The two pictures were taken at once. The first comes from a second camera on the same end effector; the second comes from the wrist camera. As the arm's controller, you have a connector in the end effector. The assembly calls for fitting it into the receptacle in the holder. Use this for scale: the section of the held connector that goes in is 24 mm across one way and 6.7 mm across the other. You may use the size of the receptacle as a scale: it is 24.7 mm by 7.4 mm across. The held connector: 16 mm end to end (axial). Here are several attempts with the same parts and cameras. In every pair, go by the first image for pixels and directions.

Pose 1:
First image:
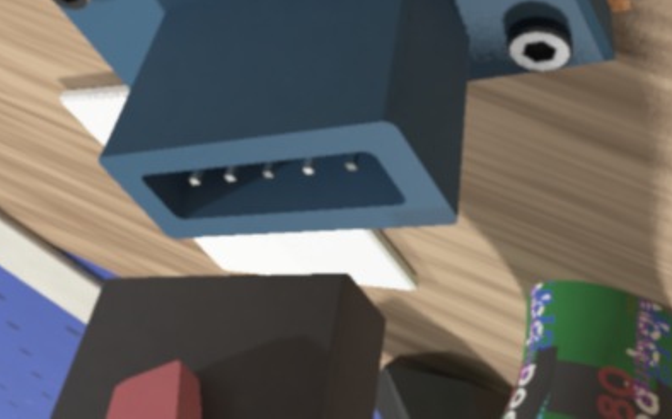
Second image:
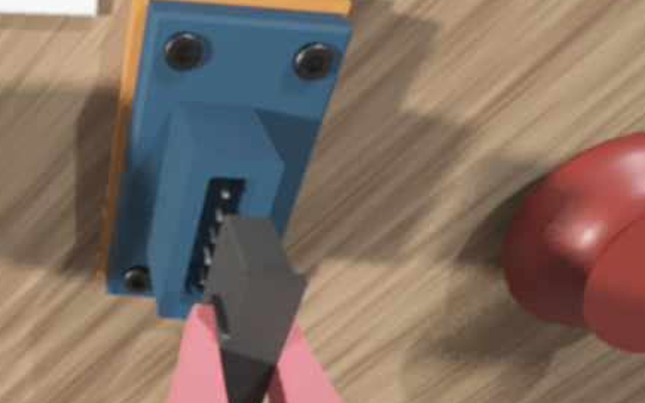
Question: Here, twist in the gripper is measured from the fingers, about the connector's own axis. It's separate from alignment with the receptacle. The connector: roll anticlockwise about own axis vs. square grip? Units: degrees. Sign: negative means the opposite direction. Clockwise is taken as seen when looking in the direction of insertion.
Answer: 0

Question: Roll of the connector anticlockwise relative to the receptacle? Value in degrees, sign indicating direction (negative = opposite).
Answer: 0
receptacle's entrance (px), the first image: [264, 189]
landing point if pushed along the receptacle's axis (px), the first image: [264, 189]

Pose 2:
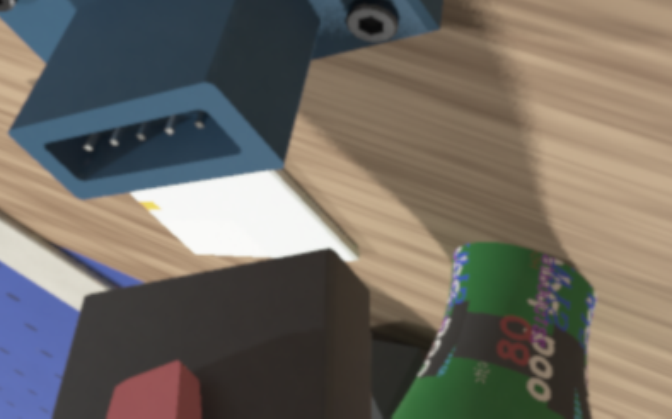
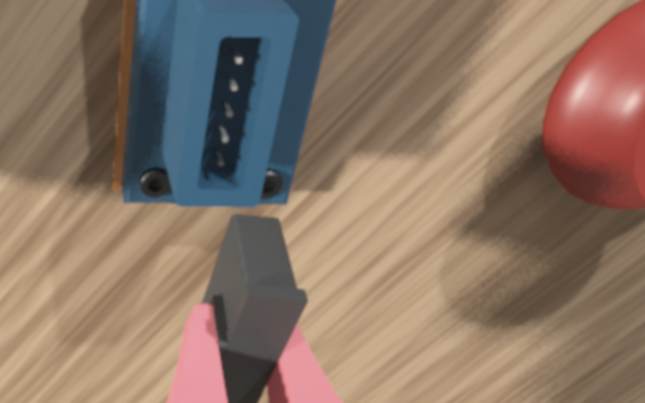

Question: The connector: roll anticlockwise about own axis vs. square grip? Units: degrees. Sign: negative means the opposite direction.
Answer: 0

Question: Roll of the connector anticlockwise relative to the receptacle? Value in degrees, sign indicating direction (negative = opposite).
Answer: -4
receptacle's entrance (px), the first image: [136, 148]
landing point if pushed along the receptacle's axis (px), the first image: [267, 124]

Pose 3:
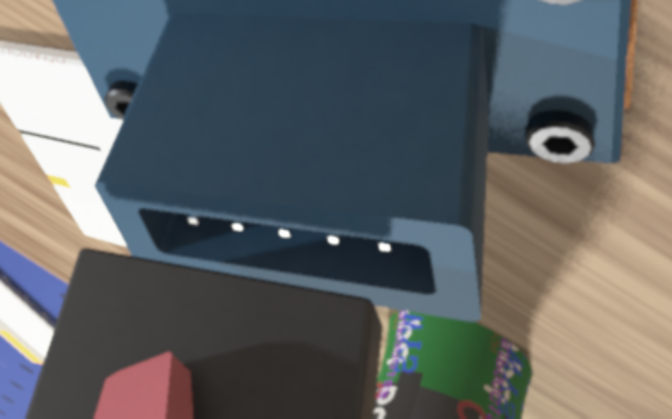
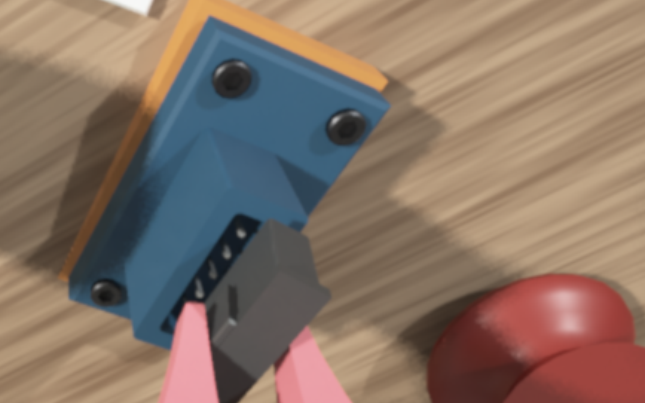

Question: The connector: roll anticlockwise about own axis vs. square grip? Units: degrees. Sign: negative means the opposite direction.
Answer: -20

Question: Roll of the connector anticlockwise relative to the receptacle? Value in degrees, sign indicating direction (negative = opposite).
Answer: -2
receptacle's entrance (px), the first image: [280, 249]
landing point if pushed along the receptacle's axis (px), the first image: [240, 232]

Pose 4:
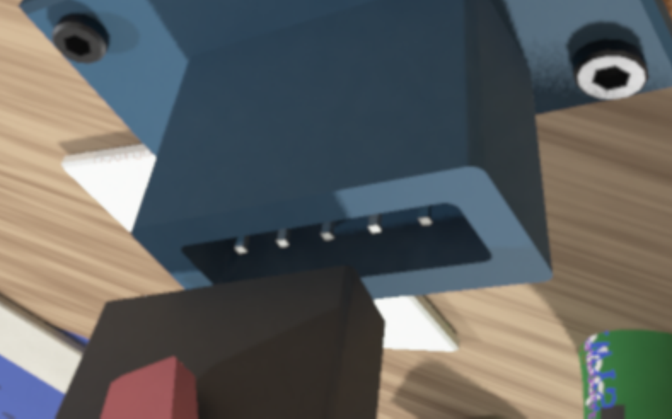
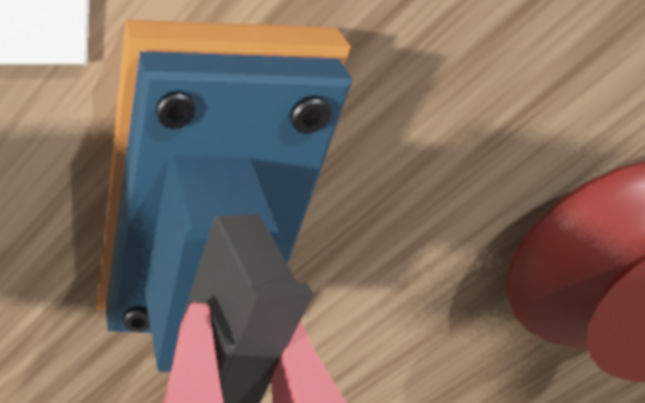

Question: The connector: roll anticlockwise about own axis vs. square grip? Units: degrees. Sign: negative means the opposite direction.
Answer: 0

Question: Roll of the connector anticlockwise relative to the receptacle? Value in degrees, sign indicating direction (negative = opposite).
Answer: -2
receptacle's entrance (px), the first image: [325, 253]
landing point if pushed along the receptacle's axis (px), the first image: [243, 279]

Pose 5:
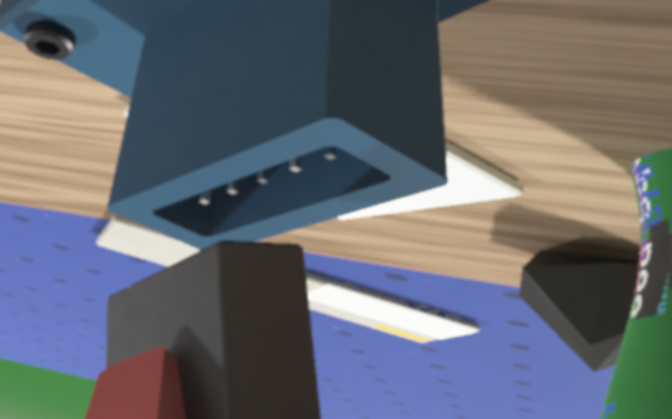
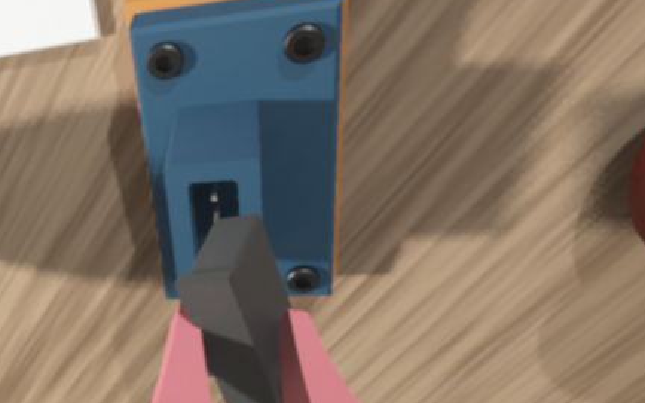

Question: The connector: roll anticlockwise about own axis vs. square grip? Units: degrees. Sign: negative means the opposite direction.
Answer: 33

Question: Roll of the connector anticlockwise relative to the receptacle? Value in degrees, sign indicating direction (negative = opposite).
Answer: 15
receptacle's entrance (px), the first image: [261, 197]
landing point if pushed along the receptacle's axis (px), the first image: [208, 168]

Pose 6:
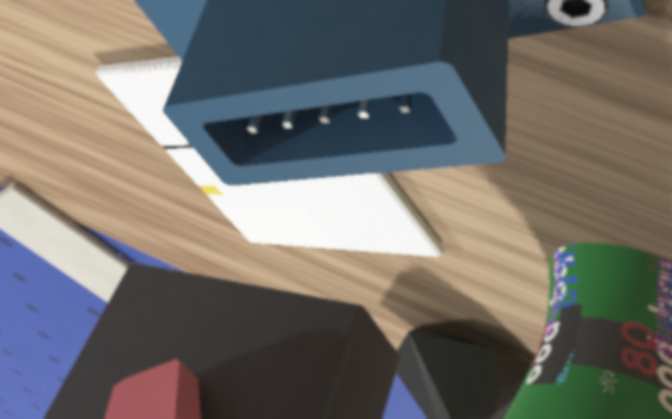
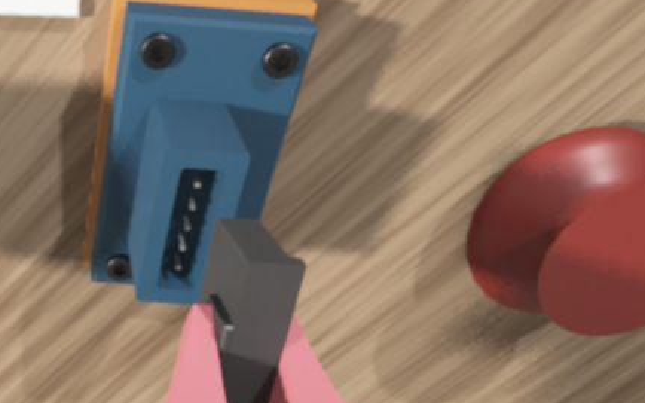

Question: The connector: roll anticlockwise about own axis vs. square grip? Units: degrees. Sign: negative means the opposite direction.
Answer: 0

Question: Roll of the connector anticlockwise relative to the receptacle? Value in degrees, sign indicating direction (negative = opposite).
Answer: 0
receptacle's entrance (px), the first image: [321, 132]
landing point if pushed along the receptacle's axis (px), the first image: [298, 121]
